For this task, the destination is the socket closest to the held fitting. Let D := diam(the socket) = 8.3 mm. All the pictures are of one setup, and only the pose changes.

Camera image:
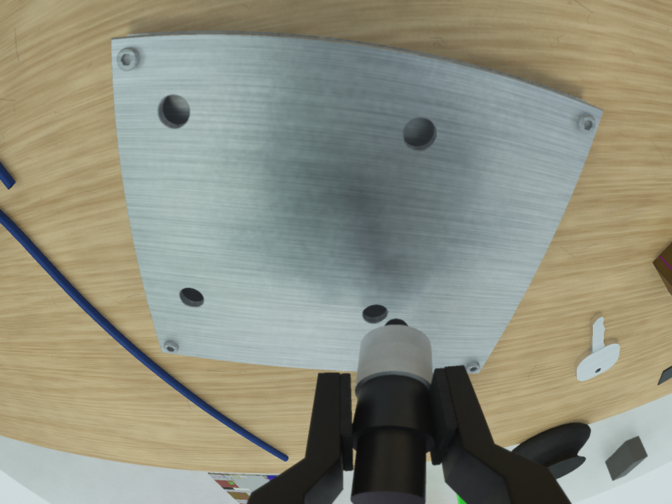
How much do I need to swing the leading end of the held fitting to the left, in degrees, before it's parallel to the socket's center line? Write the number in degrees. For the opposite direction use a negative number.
9
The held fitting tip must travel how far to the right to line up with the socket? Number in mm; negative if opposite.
-5.9
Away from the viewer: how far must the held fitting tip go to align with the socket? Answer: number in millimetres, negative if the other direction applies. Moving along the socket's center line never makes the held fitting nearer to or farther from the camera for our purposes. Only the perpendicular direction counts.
3.5
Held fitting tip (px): [396, 326]
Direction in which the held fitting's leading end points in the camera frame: [0.12, -0.59, 0.80]
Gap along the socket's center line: 9.7 mm

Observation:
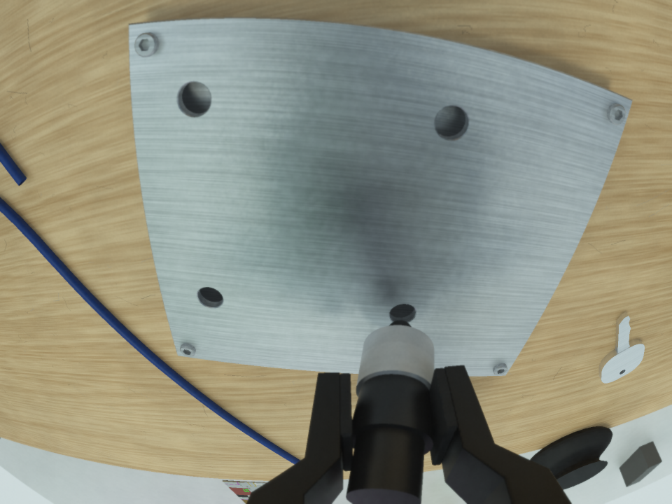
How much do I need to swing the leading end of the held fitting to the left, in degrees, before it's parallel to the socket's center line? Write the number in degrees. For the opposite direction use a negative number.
10
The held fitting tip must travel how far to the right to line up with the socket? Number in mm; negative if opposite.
1.5
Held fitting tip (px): [400, 327]
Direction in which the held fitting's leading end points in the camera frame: [0.17, -0.57, 0.80]
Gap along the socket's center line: 5.6 mm

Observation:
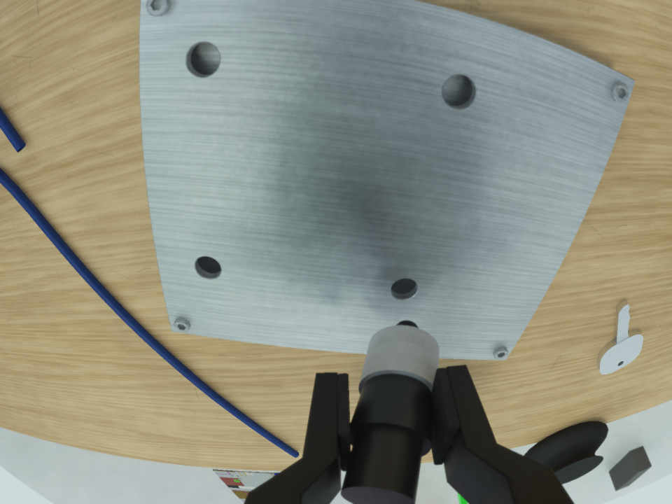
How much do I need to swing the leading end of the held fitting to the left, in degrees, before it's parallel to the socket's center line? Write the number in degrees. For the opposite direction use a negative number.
13
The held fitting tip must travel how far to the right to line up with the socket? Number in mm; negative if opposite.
1.5
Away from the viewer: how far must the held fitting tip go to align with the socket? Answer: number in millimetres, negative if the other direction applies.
-7.2
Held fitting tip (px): [407, 327]
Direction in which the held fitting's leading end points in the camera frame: [0.23, -0.57, 0.79]
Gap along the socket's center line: 9.1 mm

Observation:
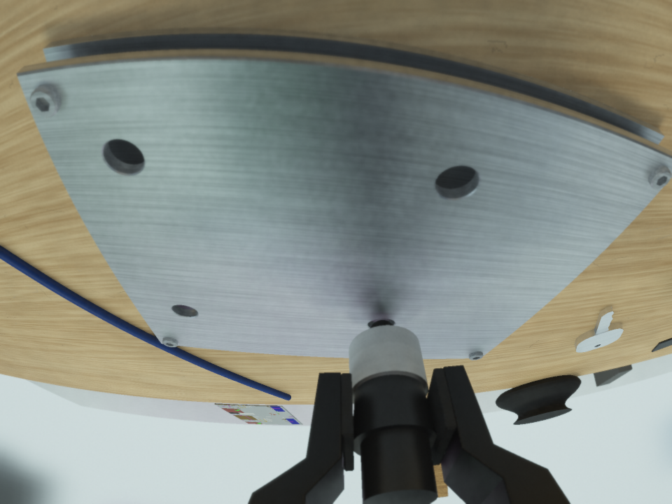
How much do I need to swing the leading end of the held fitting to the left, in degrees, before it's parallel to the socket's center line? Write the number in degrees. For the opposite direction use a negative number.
-2
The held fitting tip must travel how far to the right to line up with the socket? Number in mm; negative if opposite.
-0.1
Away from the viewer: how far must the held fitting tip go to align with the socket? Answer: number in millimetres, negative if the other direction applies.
1.8
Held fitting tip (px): [381, 327]
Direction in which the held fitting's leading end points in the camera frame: [-0.01, -0.58, 0.82]
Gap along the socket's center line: 1.7 mm

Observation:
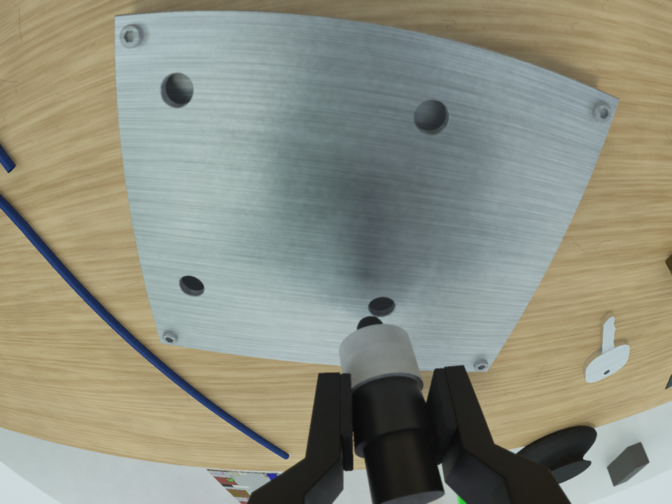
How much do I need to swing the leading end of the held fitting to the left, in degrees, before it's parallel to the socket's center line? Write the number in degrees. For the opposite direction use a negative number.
-6
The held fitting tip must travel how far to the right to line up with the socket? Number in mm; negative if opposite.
4.3
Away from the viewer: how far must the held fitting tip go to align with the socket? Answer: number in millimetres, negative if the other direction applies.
1.5
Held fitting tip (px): [369, 323]
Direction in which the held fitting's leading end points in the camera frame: [-0.12, -0.64, 0.76]
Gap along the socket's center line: 7.6 mm

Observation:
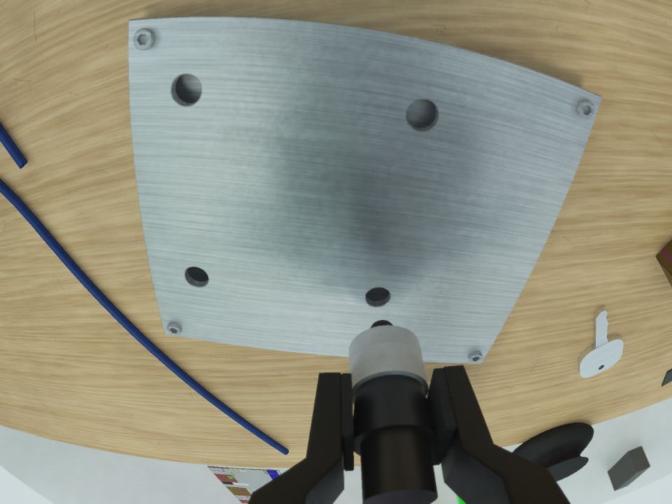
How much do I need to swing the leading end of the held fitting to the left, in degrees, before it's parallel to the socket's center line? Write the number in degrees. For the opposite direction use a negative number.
0
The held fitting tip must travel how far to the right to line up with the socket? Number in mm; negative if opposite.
0.0
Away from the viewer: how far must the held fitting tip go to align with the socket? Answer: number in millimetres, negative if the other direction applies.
0.0
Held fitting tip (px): [381, 327]
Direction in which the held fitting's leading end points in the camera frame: [-0.01, -0.58, 0.82]
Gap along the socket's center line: 13.5 mm

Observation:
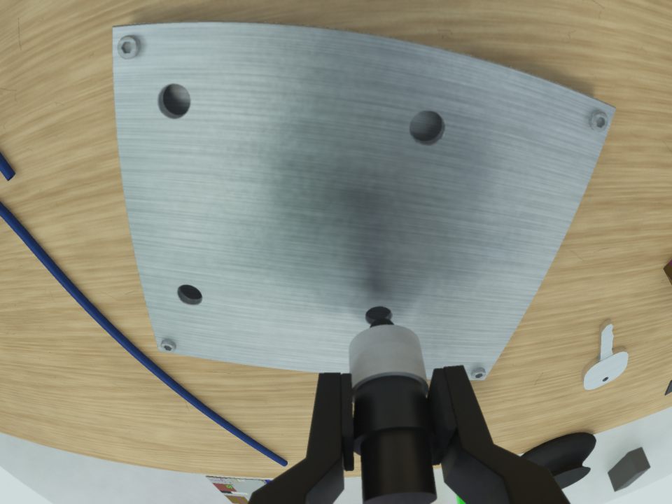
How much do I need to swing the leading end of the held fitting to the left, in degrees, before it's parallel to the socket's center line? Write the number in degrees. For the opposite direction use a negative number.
0
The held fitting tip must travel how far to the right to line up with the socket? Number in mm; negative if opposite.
-0.7
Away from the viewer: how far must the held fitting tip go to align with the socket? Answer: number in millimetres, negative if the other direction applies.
2.0
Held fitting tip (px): [381, 325]
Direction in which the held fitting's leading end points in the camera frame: [-0.01, -0.60, 0.80]
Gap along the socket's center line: 5.9 mm

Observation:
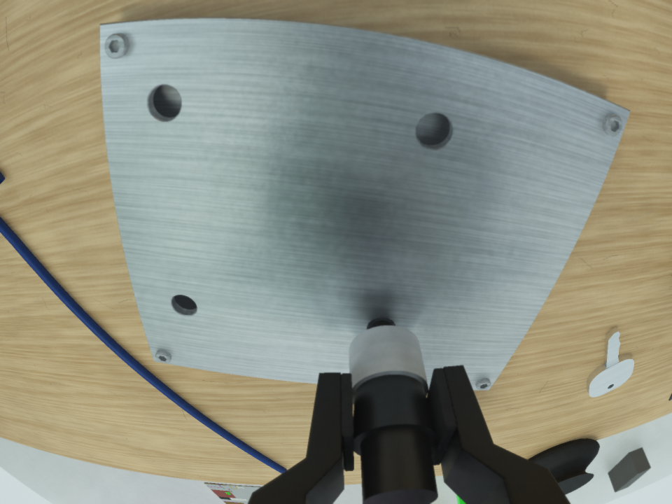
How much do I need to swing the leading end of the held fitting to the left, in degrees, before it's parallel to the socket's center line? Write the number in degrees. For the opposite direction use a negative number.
0
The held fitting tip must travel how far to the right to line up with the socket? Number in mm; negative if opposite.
-0.2
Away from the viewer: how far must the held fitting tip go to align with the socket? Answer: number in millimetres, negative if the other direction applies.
0.1
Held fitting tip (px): [381, 327]
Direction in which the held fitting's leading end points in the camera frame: [-0.01, -0.57, 0.82]
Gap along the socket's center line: 0.2 mm
